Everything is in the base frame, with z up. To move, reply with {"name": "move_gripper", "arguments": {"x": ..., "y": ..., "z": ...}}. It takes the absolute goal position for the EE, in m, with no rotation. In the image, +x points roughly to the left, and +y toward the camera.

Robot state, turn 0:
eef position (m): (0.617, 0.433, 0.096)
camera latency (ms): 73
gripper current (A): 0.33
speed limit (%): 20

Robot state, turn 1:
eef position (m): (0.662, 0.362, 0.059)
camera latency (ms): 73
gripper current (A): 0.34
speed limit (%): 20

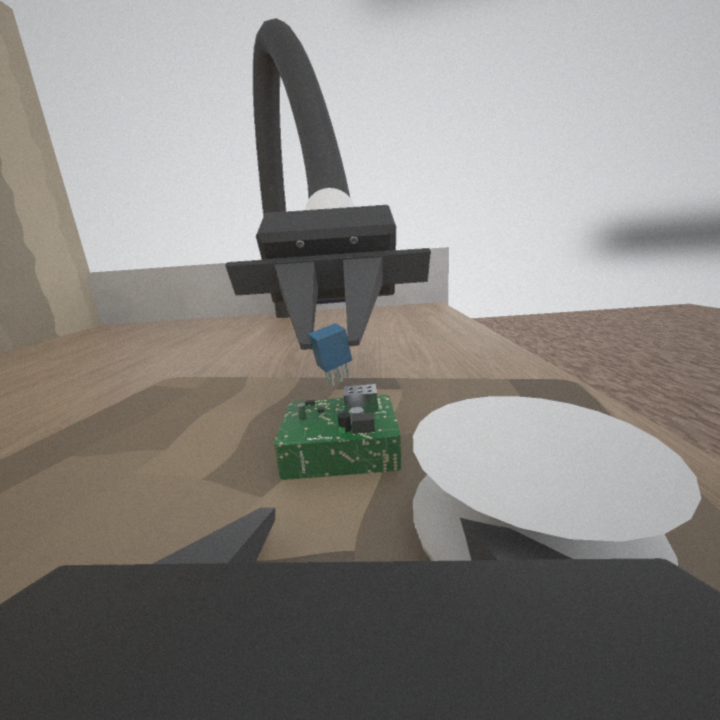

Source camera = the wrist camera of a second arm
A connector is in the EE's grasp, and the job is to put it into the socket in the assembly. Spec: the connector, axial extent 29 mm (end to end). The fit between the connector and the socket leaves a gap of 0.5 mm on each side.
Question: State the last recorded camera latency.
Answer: 73 ms
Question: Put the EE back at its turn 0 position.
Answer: {"name": "move_gripper", "arguments": {"x": 0.617, "y": 0.433, "z": 0.096}}
